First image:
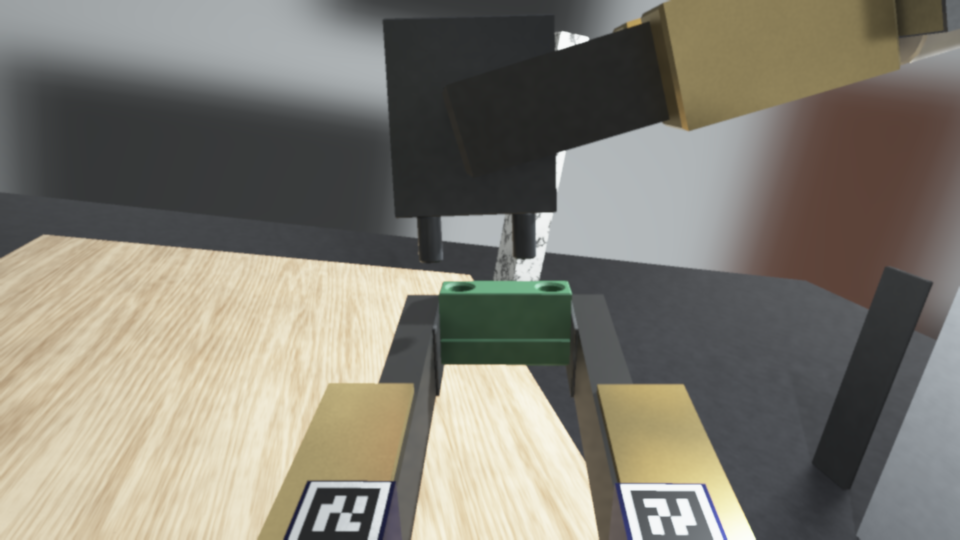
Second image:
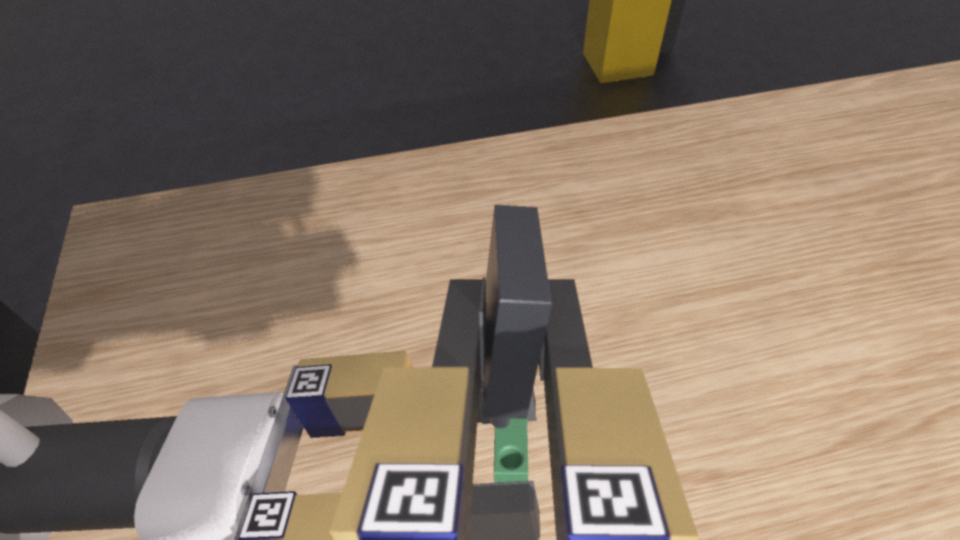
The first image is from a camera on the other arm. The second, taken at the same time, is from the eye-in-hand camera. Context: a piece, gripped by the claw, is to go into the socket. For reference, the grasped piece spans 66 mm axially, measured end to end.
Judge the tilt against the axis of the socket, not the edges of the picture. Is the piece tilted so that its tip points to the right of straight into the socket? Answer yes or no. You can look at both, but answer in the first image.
yes

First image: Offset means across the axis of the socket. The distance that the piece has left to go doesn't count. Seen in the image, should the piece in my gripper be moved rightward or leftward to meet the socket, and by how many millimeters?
Rightward, 8 mm

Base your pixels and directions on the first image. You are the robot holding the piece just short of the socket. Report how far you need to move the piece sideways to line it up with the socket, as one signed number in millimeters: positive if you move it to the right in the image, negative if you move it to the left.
+8 mm

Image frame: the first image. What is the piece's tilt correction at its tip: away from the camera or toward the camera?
The tip needs 6.6° away from the camera.

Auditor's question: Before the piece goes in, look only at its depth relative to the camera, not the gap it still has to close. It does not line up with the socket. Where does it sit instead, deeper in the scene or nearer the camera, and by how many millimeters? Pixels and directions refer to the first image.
Nearer the camera, 4 mm

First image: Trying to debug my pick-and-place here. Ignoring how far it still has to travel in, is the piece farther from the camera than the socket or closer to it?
Closer
